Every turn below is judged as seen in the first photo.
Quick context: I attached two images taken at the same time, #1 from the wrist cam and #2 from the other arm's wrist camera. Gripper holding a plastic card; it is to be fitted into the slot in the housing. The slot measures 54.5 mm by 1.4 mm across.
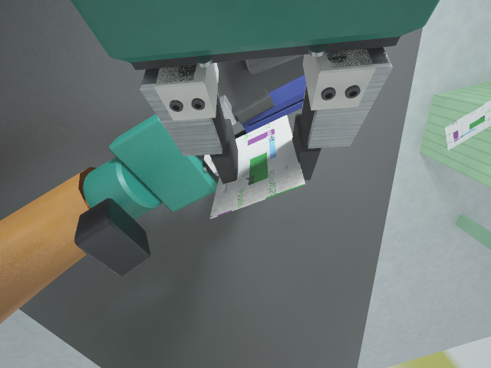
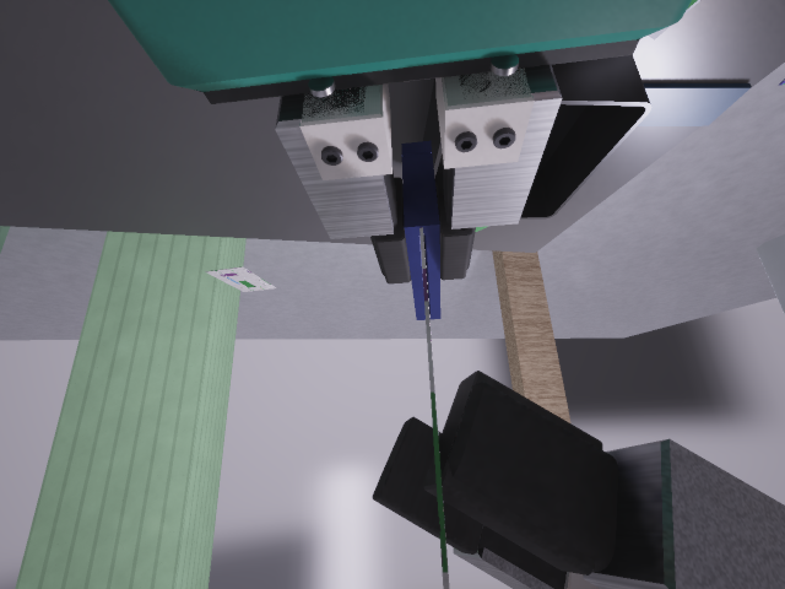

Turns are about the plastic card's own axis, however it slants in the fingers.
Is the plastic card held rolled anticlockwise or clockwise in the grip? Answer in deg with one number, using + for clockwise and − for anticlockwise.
-23
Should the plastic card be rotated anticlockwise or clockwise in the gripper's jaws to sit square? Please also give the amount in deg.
clockwise, 23 degrees
